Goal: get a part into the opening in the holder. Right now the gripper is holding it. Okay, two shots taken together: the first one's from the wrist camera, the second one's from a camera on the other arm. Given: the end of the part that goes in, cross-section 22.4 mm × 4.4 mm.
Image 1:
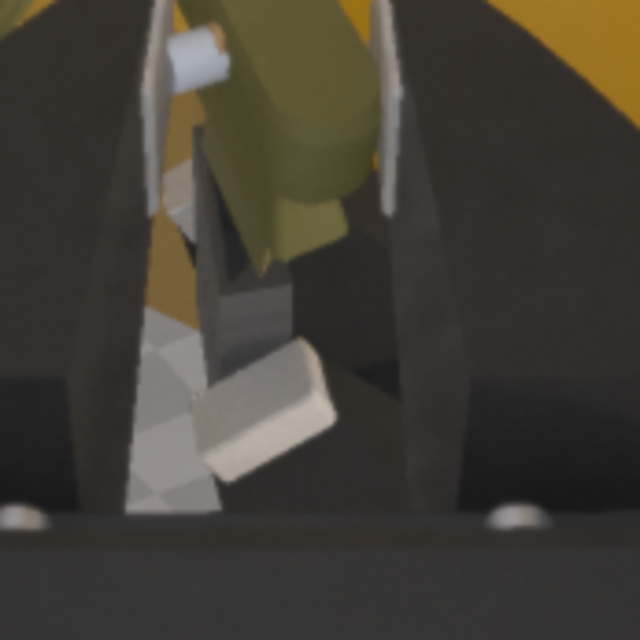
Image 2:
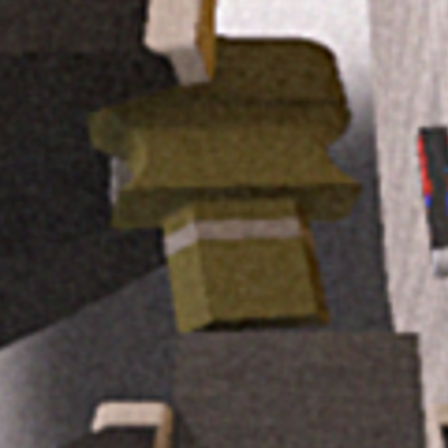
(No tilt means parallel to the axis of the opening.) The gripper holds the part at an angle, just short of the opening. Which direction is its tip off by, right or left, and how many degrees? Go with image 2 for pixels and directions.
Right, 11 degrees
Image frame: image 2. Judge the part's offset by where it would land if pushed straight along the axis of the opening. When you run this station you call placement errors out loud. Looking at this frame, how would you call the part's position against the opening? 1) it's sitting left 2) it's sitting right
1
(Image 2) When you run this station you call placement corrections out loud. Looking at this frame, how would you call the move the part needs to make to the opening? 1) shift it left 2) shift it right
2
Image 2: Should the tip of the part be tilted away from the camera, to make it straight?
No
